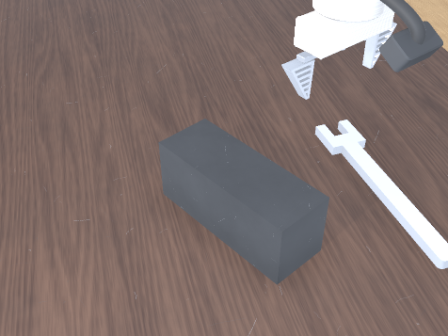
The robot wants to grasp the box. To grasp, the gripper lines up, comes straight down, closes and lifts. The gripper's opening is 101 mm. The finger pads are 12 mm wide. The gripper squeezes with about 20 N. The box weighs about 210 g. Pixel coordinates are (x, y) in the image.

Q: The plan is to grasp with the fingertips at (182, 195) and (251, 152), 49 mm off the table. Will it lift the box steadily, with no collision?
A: Yes.
